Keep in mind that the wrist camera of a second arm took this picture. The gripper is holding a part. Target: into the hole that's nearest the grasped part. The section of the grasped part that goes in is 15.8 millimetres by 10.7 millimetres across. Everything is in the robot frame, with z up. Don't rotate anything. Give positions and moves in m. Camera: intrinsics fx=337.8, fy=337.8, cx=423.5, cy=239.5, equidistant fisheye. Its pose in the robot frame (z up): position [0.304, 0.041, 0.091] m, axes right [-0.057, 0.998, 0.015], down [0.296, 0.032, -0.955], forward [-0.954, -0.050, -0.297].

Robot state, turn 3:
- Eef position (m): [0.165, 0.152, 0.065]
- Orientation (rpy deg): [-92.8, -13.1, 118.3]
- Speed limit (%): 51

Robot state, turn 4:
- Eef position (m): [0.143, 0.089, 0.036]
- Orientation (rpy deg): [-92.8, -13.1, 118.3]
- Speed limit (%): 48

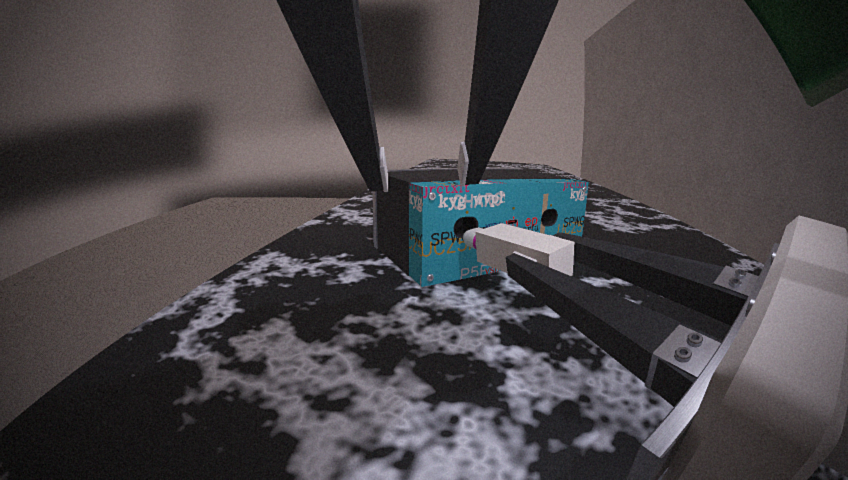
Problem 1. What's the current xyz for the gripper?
[0.143, 0.089, 0.036]

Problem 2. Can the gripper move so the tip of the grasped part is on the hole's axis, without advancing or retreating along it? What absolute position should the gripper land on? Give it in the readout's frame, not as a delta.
[0.144, 0.088, 0.041]

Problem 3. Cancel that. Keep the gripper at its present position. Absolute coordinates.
[0.143, 0.089, 0.036]

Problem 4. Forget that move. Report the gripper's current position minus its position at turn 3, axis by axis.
[-0.022, -0.063, -0.029]
